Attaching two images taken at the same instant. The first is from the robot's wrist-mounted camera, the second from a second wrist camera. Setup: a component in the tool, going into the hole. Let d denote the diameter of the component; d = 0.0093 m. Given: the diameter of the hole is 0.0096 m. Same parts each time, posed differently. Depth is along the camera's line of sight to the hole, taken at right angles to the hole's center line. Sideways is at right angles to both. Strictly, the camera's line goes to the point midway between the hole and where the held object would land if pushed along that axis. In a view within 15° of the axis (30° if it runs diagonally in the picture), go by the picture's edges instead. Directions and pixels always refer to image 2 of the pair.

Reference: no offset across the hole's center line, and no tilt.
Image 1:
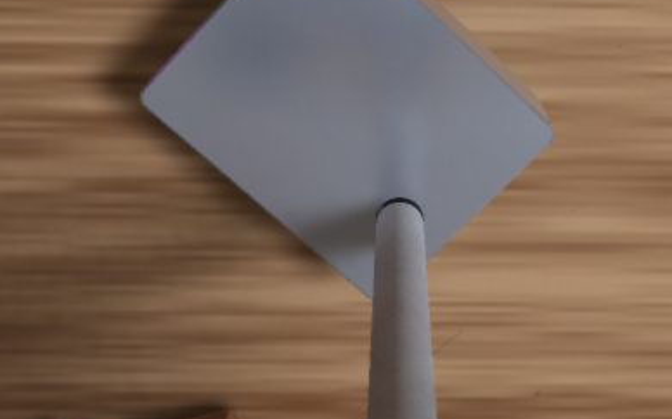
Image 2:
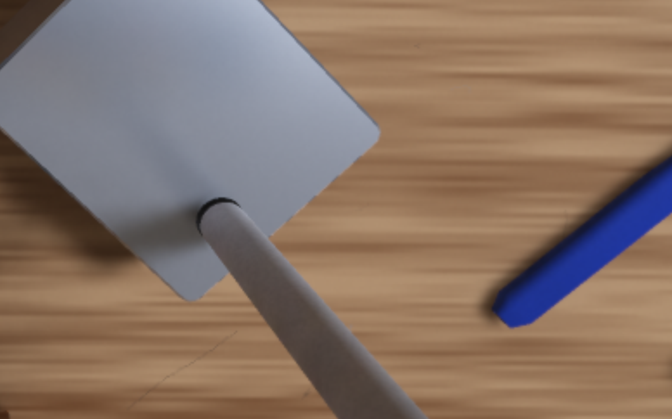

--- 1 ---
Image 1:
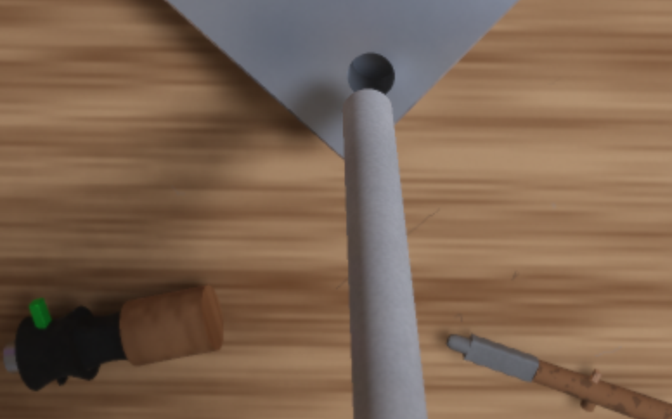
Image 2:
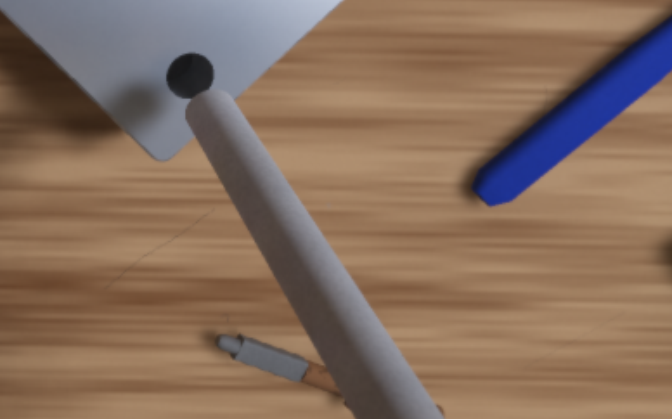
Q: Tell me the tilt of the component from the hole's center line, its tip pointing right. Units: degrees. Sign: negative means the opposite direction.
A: -4.8

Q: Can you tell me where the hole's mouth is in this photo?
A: (190, 76)

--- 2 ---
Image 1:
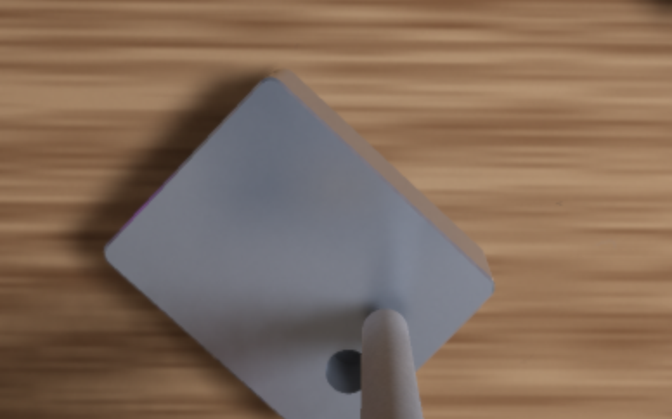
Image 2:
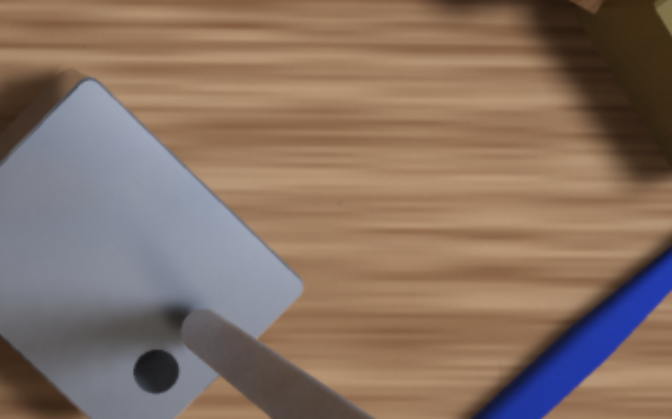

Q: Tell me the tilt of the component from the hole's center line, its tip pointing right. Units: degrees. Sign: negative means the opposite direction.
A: -1.8

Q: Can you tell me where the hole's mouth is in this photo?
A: (156, 371)

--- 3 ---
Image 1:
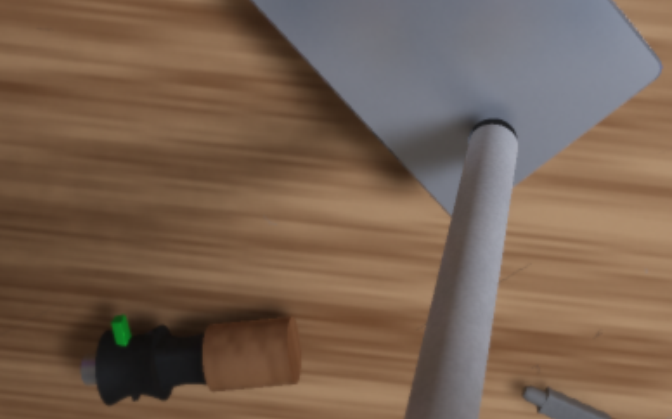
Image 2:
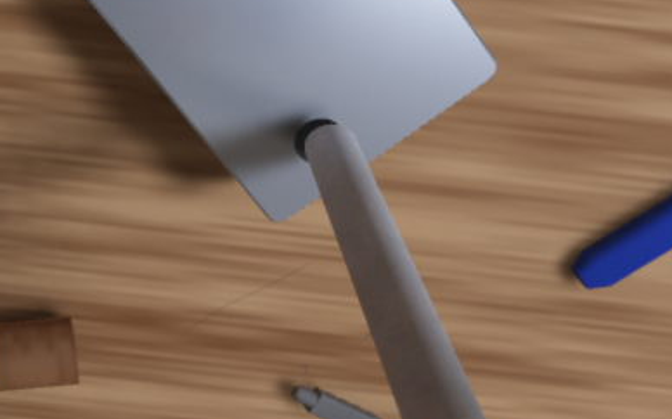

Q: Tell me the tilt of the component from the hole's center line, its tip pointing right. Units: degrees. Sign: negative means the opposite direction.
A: 8.0

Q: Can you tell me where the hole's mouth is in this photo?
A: (319, 141)

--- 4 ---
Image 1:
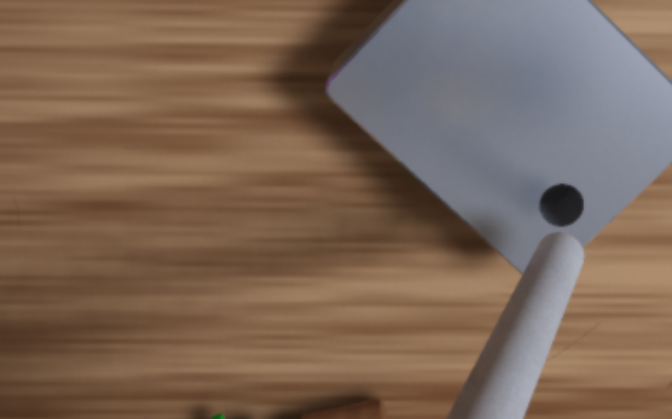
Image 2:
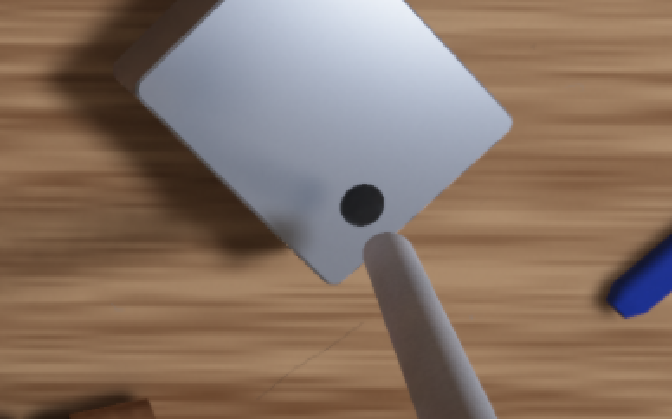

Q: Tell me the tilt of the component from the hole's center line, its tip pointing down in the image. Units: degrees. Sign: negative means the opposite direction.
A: -10.7

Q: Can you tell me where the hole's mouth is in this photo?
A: (362, 205)

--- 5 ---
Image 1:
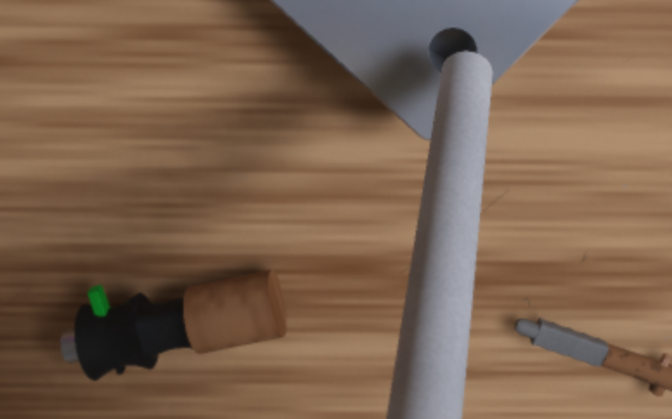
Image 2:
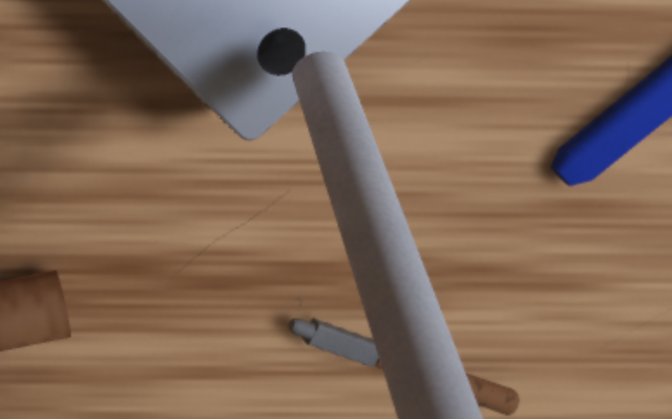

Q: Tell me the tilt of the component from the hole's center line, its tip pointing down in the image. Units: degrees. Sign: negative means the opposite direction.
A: -23.0

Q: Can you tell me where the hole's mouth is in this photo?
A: (281, 51)
